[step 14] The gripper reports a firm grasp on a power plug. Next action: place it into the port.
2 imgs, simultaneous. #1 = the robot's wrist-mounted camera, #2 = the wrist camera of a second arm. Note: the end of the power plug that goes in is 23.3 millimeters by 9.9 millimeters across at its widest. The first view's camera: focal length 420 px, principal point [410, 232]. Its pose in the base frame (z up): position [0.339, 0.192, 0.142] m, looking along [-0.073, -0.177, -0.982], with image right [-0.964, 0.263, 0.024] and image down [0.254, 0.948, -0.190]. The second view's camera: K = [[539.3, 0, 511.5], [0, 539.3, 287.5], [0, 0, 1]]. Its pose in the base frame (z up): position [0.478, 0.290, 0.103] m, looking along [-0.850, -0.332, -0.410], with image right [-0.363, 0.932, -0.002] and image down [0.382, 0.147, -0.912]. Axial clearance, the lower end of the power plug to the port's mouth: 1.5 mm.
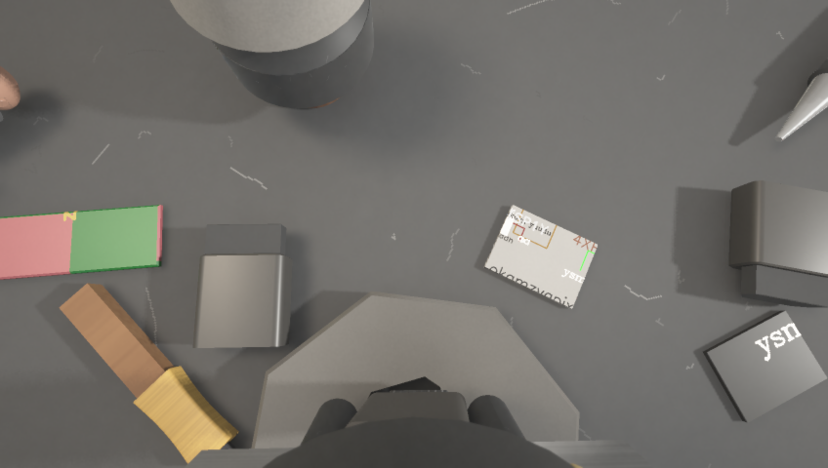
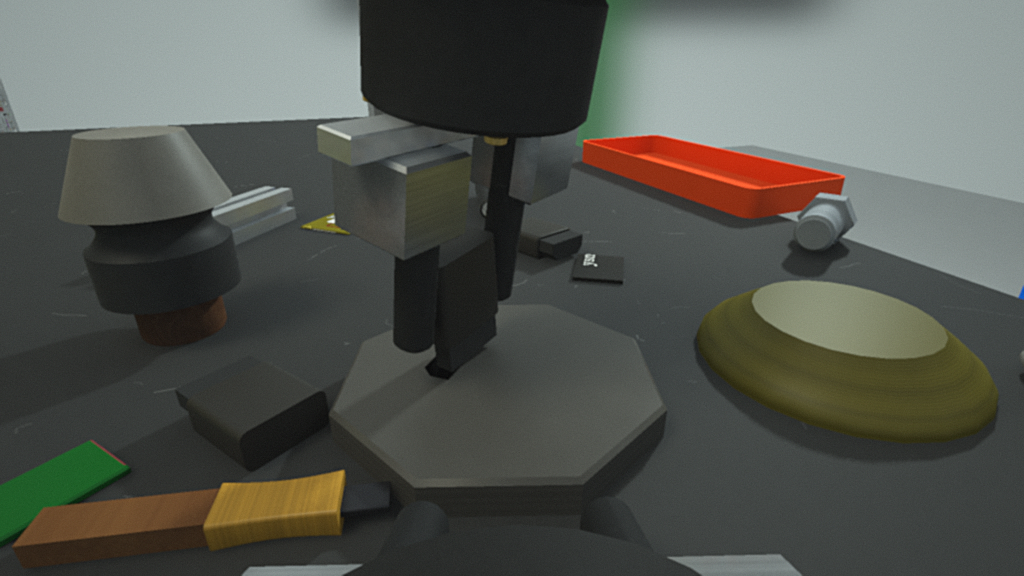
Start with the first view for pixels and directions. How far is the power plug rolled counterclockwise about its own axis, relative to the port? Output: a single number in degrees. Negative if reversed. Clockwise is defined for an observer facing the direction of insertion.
-14
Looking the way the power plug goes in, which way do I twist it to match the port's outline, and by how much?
Counterclockwise, 14°
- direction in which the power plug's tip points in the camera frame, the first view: [0.09, 0.15, 0.98]
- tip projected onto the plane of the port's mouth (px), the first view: [418, 406]
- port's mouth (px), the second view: [451, 357]
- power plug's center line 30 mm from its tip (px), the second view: [455, 268]
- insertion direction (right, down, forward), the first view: [-0.02, 0.19, 0.98]
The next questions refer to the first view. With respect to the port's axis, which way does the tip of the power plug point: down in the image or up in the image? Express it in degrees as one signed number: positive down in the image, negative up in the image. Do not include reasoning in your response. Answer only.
-2
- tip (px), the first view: [419, 407]
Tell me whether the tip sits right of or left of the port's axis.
right
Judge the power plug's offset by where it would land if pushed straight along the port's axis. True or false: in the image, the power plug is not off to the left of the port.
True
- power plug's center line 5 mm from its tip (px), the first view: [417, 412]
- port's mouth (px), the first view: [402, 402]
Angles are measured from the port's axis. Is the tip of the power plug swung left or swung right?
It's swung right.
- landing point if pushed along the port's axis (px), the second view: [463, 352]
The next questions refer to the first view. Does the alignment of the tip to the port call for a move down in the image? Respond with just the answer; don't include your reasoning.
no
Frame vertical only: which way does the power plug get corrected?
Toward the top
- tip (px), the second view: [463, 348]
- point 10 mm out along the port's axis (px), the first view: [402, 409]
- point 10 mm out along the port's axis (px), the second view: [449, 330]
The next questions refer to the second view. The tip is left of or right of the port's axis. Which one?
right
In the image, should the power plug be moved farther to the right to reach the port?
No
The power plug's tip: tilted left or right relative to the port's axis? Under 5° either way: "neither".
neither
